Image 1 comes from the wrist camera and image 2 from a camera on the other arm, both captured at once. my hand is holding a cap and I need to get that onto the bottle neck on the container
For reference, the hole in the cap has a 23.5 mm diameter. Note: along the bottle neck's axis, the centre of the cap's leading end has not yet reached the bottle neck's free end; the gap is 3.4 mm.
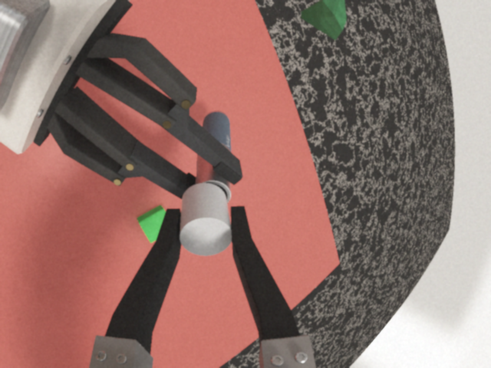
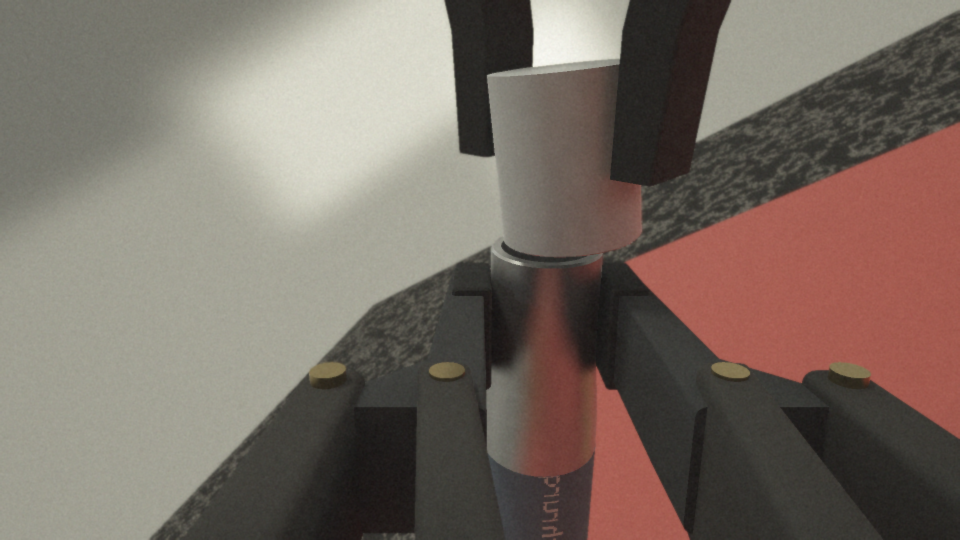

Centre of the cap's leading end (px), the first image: x=204, y=201
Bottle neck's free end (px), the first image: x=212, y=196
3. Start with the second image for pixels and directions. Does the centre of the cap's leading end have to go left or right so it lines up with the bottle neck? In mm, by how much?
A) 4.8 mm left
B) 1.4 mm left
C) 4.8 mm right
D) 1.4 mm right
A
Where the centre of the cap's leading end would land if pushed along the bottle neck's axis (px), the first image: x=204, y=198
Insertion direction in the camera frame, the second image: [0.00, 0.94, 0.35]
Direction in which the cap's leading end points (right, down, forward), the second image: [0.11, 0.93, 0.34]
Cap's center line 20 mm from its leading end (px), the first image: x=205, y=223
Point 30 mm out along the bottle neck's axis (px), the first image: x=210, y=232
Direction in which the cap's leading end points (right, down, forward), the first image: [-0.16, -0.53, 0.83]
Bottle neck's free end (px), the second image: x=546, y=246
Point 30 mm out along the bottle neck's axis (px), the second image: x=553, y=92
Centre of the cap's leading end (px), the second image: x=571, y=233
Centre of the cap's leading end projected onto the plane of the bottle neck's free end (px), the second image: x=570, y=250
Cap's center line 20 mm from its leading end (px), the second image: x=565, y=131
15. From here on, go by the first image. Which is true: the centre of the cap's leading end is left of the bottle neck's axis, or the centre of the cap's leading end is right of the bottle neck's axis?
Left
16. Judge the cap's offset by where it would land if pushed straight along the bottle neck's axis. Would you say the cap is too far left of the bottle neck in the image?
Yes
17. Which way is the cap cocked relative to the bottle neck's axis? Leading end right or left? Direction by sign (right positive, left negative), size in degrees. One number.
-5
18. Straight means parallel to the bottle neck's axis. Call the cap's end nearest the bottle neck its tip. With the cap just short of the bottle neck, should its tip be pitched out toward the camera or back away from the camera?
Out toward the camera
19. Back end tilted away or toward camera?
toward
